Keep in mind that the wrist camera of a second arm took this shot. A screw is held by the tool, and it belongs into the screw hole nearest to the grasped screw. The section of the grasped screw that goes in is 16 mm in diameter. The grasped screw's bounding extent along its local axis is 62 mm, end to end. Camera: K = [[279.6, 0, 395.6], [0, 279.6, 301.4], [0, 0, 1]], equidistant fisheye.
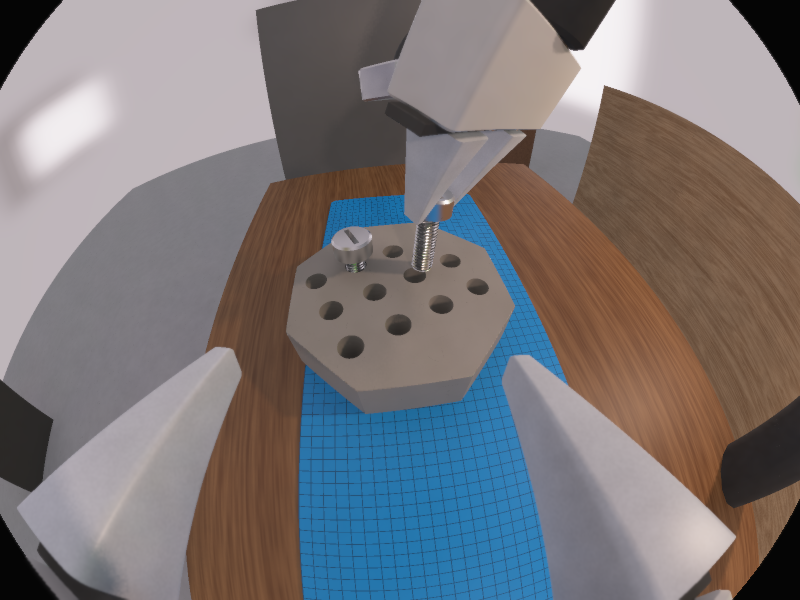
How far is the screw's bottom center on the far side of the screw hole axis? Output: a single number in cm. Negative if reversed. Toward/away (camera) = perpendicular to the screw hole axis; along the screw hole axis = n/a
0.8
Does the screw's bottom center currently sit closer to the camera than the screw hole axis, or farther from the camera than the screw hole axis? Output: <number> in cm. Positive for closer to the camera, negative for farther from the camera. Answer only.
-0.8
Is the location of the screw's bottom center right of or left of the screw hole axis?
right
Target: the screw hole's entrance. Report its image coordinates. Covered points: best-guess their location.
(414, 275)
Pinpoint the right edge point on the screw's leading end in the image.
(430, 267)
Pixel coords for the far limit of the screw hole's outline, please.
(415, 267)
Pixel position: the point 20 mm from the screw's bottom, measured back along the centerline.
(424, 244)
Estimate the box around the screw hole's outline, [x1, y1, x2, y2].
[403, 267, 426, 283]
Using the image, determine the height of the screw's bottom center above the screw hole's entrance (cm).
0.2
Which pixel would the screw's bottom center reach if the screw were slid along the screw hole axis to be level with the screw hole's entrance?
(421, 268)
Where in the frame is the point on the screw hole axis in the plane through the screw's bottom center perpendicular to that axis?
(414, 272)
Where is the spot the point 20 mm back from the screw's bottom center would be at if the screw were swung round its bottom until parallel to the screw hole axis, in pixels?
(422, 245)
